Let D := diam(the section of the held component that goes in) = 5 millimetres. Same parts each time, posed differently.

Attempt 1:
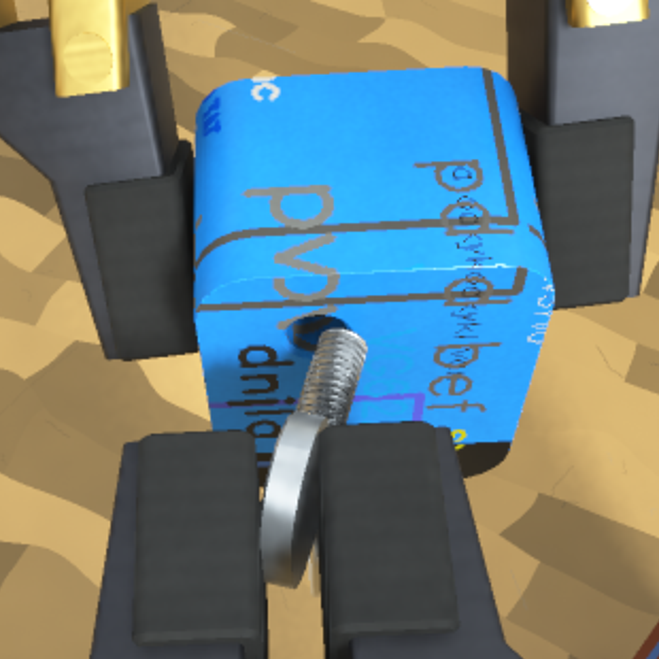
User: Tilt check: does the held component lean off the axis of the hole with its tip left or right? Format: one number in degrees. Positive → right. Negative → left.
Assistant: 18

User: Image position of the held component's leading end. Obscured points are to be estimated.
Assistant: (343, 343)

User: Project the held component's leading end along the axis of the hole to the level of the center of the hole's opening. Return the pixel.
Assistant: (343, 336)

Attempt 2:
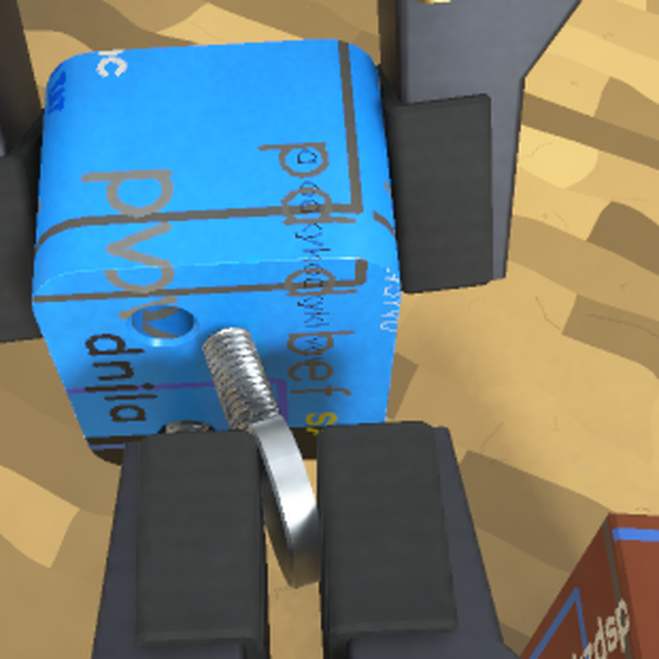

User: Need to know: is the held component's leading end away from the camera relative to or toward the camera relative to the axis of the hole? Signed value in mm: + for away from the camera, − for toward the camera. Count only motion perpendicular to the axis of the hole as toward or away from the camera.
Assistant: 1.4

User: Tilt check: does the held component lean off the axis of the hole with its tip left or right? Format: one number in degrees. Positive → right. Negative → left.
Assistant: -16

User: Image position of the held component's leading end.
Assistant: (226, 341)

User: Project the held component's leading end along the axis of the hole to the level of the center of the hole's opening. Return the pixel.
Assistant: (226, 335)

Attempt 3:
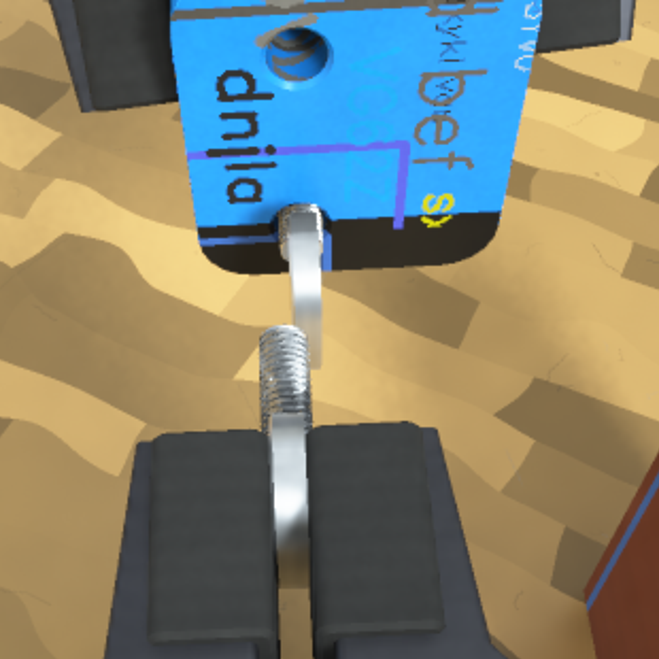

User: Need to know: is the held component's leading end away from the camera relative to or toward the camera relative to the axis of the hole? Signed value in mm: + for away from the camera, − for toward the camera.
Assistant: 15.4

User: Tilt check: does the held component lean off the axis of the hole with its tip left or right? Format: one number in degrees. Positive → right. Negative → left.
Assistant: 1

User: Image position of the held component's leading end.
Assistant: (283, 339)

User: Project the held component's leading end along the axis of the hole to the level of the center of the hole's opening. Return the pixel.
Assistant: (276, 183)
